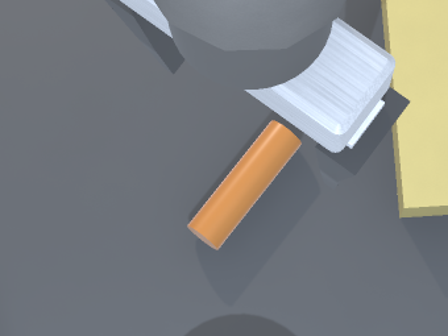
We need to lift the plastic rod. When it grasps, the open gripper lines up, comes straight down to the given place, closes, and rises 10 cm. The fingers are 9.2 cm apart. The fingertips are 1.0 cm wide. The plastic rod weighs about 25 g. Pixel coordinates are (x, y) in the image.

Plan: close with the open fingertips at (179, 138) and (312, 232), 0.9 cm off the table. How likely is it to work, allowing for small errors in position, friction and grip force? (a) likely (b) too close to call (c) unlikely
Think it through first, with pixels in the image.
Way in: clear.
The fingers overlap it by 1.2 cm from their tips.
Width at the pads: 2.1 cm
Once gripped, the pads press on it head-on.
Weight: about 25 g
Center of mass: (244, 184), 0.0 cm horizontally from the middle of where it's gripped
The pads can hold that.
Answer: a
